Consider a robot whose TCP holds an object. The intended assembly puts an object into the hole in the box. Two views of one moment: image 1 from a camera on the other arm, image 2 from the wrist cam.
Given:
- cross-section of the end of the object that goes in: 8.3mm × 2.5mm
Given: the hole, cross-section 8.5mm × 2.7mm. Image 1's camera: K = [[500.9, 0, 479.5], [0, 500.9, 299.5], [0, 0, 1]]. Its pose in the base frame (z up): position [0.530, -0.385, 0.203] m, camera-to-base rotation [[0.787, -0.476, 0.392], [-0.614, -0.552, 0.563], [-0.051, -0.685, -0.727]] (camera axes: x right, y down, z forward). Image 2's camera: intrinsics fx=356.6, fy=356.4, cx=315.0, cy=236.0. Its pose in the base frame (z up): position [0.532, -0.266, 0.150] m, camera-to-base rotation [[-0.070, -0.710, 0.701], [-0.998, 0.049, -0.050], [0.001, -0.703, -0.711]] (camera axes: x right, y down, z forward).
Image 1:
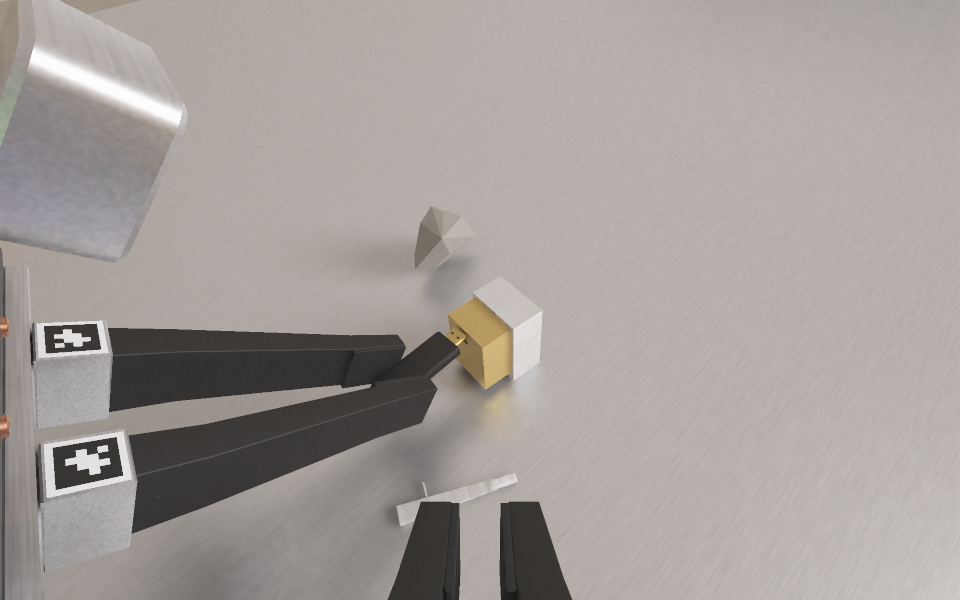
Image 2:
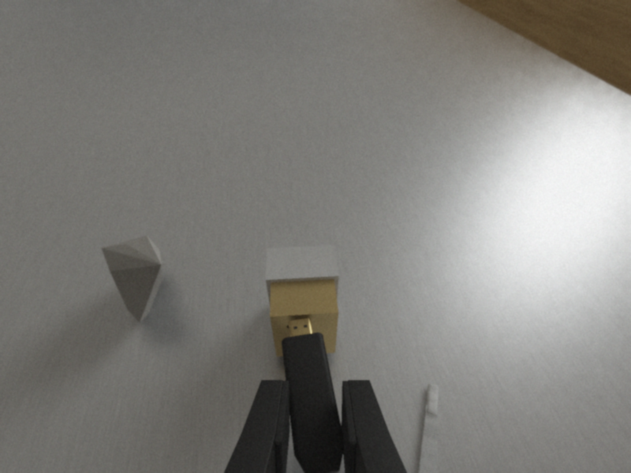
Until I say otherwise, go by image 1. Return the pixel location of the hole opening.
(462, 338)
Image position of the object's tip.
(461, 332)
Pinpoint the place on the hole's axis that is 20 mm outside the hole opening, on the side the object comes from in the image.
(424, 361)
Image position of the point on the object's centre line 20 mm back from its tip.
(426, 360)
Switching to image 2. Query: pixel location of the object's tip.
(299, 320)
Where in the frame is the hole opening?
(297, 326)
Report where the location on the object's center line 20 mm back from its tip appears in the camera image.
(307, 373)
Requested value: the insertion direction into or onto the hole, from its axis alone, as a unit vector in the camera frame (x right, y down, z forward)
[-0.07, -0.71, 0.70]
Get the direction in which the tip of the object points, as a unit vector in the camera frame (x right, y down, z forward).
[-0.17, -0.74, 0.65]
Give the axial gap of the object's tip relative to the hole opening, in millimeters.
1
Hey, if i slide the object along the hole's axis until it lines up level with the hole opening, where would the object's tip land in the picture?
(299, 319)
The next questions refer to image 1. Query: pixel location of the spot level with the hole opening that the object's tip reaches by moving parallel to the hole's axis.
(462, 332)
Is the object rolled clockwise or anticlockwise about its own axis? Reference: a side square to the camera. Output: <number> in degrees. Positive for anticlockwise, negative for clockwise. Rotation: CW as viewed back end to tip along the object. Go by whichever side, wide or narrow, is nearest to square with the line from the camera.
34
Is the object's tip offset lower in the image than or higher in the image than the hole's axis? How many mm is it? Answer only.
2 mm higher
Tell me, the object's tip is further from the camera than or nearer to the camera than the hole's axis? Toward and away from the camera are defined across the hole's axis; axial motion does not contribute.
Nearer
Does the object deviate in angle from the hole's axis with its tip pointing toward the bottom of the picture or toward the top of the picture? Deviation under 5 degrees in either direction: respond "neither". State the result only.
Up
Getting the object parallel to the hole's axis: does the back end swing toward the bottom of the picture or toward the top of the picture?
Up
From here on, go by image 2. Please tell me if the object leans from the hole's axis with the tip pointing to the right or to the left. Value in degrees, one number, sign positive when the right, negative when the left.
-6
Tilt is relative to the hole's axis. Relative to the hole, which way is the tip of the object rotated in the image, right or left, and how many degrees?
Left, 6 degrees
